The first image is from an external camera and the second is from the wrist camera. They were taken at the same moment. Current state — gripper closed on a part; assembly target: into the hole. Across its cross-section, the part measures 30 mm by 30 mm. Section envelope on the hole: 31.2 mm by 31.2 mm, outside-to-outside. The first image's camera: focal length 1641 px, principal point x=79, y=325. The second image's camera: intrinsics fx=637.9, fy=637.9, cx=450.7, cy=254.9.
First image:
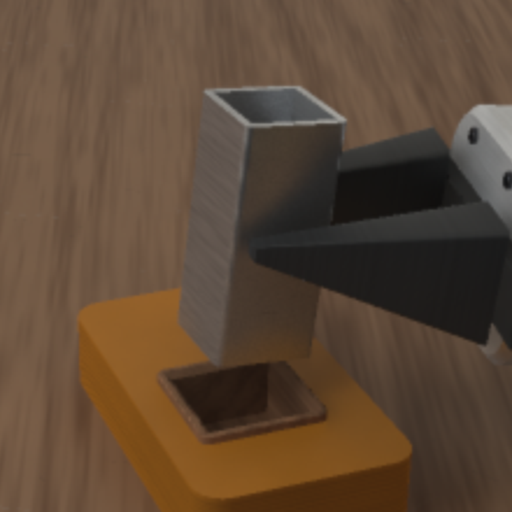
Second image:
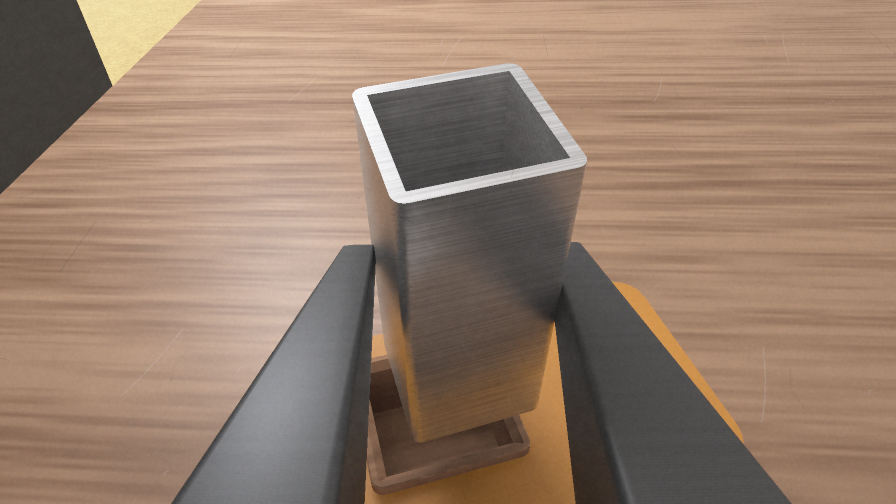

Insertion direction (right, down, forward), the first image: [0.03, 0.87, 0.49]
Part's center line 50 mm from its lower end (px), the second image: x=461, y=219
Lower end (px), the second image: x=458, y=371
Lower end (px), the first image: x=242, y=338
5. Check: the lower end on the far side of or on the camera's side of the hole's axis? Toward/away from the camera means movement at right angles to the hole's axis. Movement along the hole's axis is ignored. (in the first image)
Far side
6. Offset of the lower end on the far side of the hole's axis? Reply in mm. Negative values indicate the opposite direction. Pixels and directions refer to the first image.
+6.6
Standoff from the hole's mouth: 13.6 mm
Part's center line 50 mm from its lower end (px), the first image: x=264, y=176
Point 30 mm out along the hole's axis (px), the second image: x=426, y=321
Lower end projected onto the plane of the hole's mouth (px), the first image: x=241, y=378
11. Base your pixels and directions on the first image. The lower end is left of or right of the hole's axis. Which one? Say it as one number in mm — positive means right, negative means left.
+0.2
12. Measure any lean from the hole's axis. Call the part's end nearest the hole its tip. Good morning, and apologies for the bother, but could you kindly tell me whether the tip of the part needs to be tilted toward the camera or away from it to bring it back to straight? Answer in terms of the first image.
Away
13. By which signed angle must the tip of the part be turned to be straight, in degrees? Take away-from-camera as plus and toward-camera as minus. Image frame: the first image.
+3°
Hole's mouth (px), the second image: x=434, y=402
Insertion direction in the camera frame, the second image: [0.04, 0.75, 0.66]
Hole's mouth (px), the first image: x=240, y=390
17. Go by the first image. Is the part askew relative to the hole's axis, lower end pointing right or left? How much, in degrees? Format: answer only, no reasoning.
Left, 6°
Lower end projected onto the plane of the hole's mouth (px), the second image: x=460, y=405
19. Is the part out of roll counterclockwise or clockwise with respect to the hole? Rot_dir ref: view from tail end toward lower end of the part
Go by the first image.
Counterclockwise
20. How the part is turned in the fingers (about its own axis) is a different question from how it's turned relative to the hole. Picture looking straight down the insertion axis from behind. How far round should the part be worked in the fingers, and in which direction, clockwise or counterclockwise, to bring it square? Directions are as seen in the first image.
16° clockwise
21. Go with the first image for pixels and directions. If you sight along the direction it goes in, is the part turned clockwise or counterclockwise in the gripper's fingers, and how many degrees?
Counterclockwise, 16 degrees
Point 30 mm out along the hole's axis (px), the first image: x=243, y=299
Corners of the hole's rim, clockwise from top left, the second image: x=363, y=370, x=475, y=343, x=513, y=438, x=385, y=472
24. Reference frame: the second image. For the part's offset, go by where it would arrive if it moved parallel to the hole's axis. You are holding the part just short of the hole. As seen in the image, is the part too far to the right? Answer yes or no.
Yes
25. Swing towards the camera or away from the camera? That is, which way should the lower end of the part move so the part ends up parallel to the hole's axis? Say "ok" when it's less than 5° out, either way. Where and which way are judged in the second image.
Towards
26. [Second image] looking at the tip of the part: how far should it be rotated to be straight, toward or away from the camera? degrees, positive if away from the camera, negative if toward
-6°
